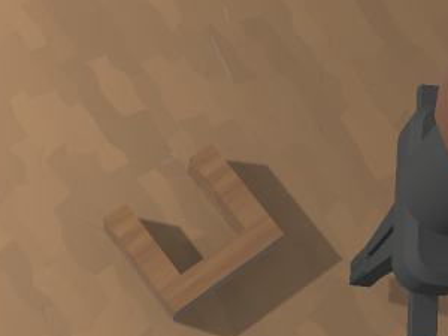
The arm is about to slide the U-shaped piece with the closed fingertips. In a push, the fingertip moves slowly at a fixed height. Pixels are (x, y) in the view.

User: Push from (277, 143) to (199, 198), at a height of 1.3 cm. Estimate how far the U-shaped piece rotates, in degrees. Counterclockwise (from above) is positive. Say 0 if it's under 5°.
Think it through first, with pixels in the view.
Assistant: In the view, it goes mostly left.
The center of mass is at (198, 241).
The push's line passes above the center of mass.
Pushing left, above the center of mass, turns it counterclockwise.
Answer: 17
